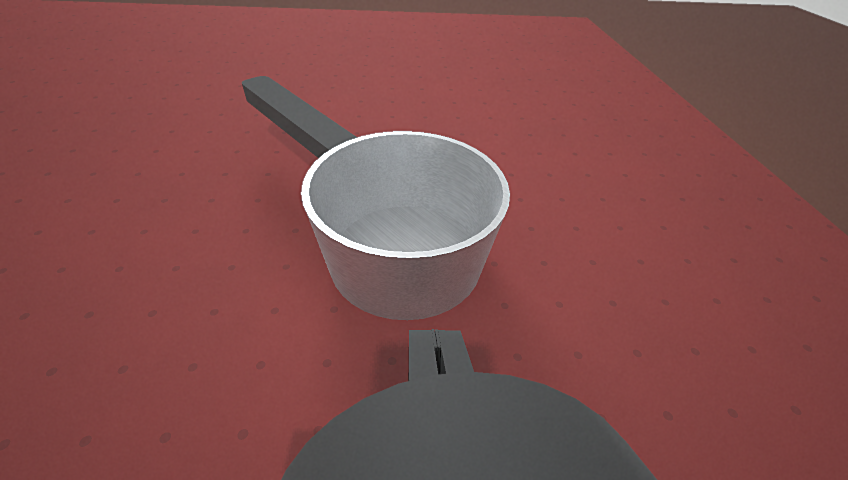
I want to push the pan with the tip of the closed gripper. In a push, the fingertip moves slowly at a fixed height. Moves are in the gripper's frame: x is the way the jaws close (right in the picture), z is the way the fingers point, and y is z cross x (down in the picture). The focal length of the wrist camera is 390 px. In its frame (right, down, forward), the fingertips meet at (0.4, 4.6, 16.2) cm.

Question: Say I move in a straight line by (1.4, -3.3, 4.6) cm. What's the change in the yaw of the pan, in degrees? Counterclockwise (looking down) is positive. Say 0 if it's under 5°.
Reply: 12

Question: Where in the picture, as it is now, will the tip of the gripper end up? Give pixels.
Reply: (456, 252)

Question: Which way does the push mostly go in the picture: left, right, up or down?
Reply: up

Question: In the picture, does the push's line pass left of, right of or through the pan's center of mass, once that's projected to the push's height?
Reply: Right of it
